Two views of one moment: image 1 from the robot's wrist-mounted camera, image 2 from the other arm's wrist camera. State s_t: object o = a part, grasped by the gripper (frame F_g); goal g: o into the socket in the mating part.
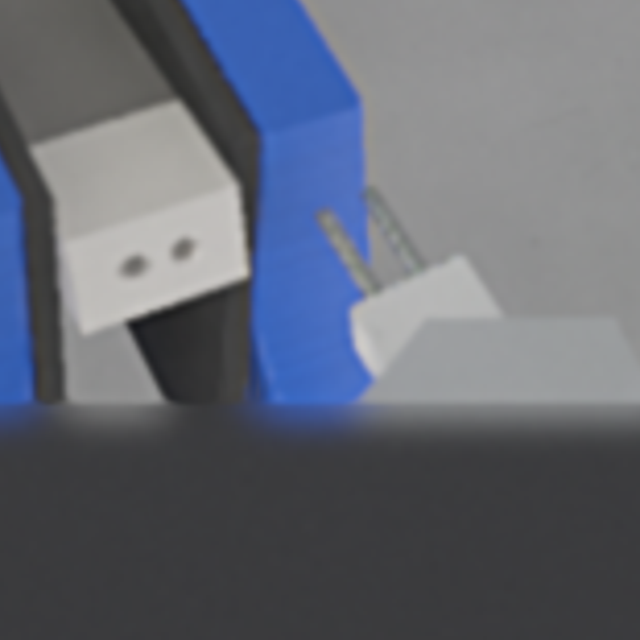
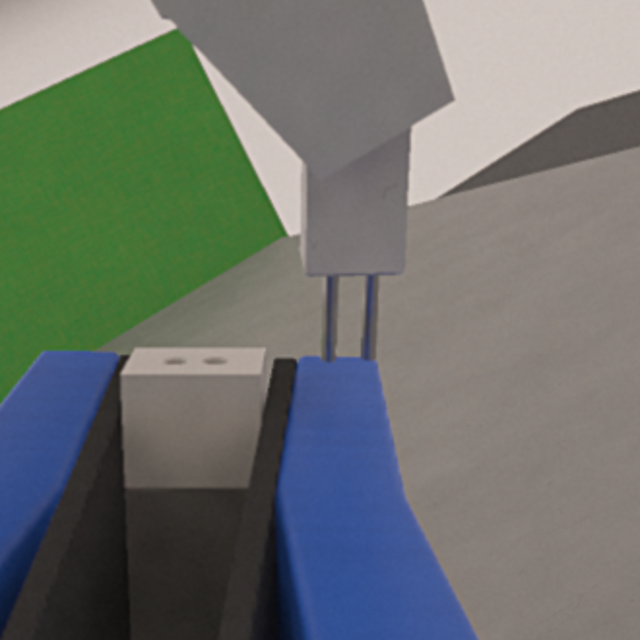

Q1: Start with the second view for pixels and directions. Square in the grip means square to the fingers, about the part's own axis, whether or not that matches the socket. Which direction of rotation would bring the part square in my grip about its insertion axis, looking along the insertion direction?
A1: Clockwise

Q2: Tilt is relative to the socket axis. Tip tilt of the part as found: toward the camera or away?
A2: As found, the tip is tilted 12° away from the camera.

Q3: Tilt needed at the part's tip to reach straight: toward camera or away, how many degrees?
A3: Toward, 12°

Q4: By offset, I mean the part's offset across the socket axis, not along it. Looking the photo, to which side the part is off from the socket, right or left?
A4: Right

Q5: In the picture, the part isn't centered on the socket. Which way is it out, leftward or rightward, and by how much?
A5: Rightward, 9.7 mm

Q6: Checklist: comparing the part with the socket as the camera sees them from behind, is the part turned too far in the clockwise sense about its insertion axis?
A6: No

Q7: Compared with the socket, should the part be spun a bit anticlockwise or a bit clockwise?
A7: clockwise

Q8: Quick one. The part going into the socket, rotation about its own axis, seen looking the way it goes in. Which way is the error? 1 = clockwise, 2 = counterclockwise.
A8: 2
